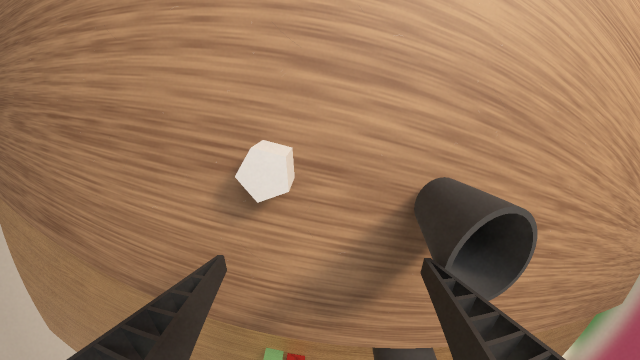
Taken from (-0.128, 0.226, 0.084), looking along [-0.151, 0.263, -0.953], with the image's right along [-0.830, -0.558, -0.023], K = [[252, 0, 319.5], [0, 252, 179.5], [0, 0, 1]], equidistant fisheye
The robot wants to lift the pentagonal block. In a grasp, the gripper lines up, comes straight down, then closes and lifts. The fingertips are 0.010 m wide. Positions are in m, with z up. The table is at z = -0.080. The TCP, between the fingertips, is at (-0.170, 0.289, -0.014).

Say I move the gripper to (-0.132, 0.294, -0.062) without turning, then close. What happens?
It slips out as the fingers close.

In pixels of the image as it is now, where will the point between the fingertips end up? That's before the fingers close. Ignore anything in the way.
(270, 198)
